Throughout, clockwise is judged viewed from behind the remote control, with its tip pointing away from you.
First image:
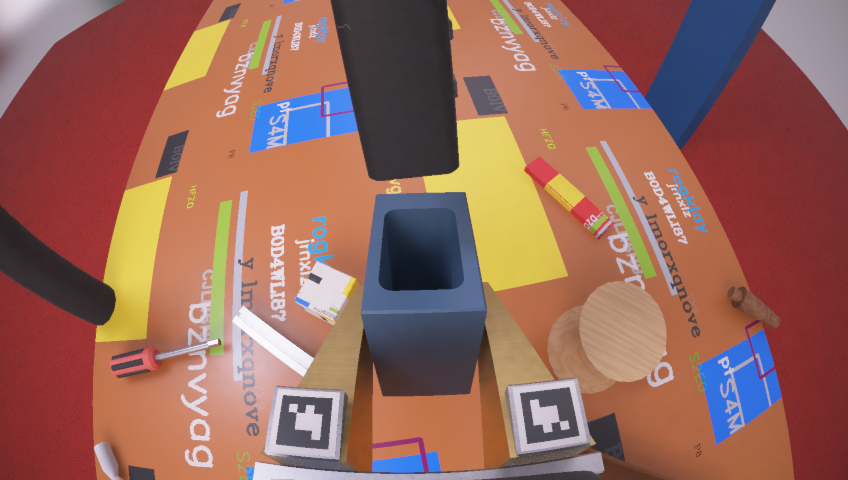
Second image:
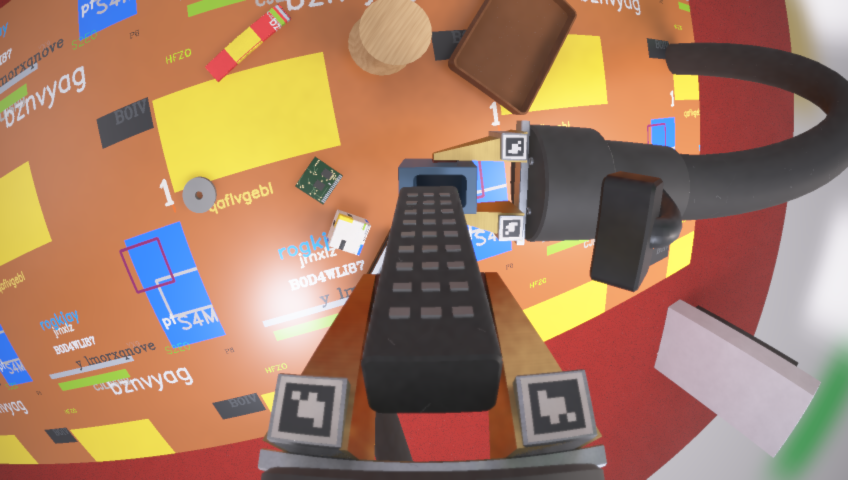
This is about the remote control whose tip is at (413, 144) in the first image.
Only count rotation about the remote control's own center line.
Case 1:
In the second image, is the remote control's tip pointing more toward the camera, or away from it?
Away
